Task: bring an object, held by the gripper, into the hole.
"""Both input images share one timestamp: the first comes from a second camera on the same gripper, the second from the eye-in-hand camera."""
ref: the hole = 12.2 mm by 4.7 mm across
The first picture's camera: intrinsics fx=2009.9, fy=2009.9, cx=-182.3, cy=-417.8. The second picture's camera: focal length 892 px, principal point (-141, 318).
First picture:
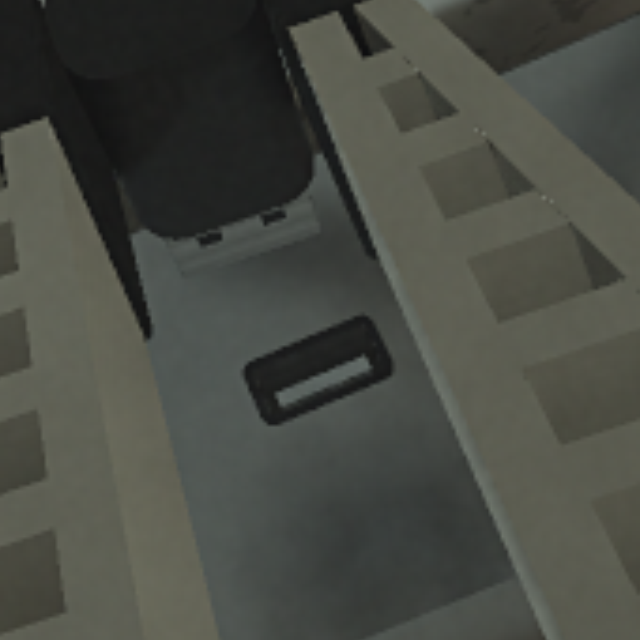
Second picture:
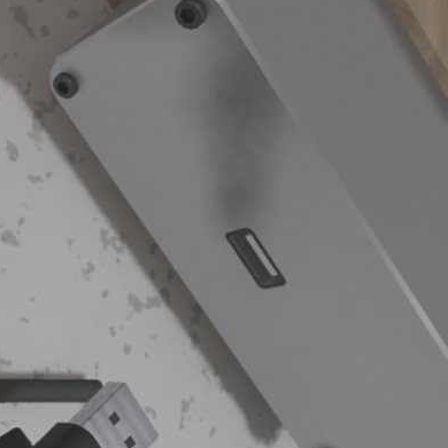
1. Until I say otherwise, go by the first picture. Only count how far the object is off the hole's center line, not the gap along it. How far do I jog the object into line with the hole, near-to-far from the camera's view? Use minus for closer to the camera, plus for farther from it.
+0.7 mm
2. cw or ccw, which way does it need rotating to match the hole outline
ccw
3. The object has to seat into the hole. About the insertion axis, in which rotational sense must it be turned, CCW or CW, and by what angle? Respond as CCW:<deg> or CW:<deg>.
CCW:4
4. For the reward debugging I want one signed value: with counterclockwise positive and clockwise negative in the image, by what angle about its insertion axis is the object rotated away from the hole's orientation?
-4°
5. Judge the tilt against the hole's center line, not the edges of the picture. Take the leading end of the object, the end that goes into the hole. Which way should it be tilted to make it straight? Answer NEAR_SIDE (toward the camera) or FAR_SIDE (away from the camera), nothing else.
FAR_SIDE
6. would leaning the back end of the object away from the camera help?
no
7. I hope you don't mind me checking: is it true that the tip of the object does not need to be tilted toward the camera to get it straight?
Yes
